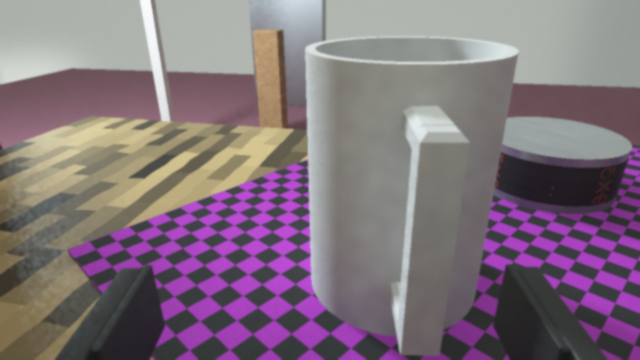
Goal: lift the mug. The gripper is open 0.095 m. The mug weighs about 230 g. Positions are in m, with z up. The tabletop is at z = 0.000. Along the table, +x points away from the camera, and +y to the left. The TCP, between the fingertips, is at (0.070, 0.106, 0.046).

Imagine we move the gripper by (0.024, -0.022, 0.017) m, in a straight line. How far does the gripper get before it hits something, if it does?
All the way

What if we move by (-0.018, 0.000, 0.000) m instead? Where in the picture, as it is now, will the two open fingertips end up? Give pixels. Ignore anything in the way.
(134, 344) and (526, 344)

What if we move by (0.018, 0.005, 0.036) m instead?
(141, 154) and (475, 151)

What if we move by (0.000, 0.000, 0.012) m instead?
(151, 259) and (506, 258)

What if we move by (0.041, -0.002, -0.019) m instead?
(208, 265) and (453, 264)

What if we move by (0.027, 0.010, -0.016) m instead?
(165, 280) and (431, 279)
